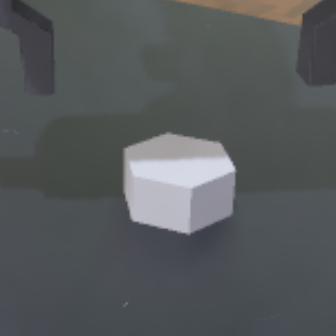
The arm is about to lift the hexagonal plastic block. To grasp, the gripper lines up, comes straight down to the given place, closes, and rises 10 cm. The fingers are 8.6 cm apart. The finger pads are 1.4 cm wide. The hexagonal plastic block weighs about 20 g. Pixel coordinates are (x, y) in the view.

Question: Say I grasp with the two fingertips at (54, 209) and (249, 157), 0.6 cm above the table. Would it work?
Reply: Yes
